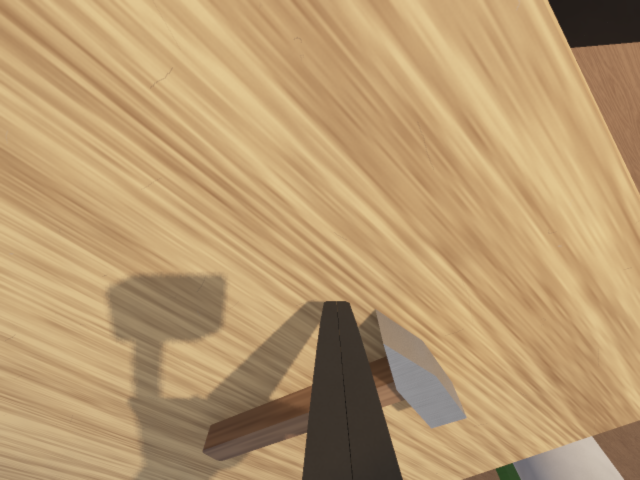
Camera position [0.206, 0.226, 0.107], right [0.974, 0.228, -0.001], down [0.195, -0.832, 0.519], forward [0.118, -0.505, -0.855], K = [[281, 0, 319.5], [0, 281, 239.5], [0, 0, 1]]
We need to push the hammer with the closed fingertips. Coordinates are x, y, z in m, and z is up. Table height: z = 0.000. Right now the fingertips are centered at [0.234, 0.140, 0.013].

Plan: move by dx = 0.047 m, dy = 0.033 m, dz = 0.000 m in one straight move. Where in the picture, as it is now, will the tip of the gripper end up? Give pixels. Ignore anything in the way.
[466, 264]

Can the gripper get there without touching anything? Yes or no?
Yes
